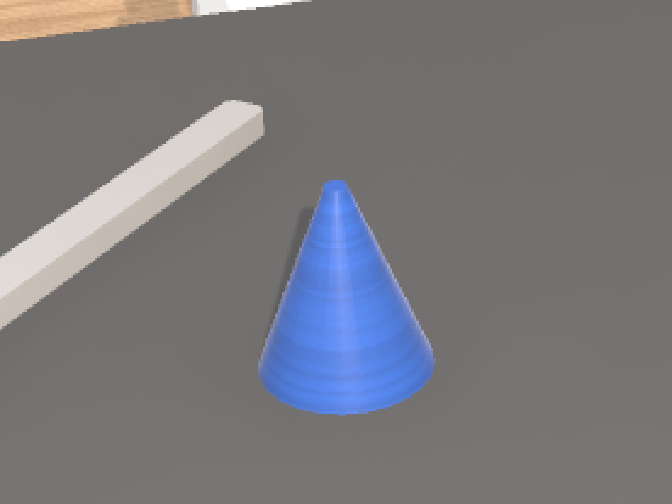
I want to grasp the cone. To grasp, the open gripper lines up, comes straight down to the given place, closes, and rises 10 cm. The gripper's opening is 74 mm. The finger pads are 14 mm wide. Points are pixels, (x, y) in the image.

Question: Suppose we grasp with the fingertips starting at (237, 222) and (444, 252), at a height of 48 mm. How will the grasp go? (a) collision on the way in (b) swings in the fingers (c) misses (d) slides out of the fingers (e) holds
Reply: e
